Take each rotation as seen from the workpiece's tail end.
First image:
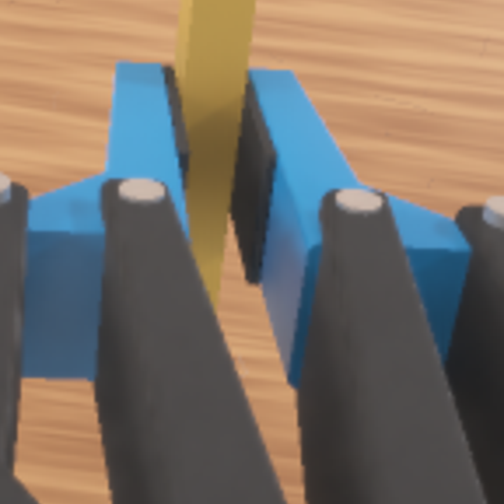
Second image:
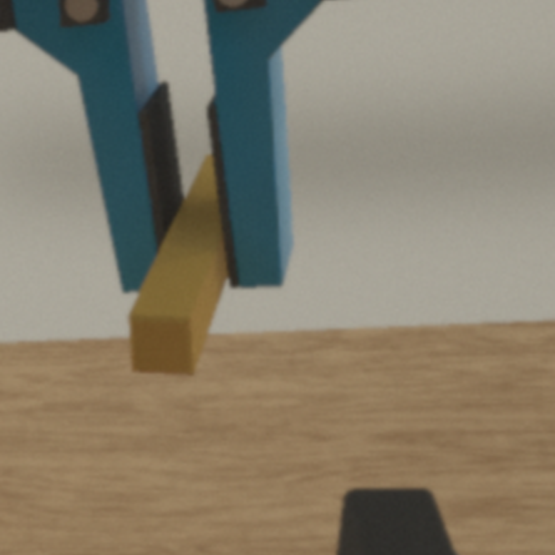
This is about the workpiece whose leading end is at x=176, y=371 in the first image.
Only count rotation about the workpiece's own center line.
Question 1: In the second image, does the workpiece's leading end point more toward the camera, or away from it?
Toward
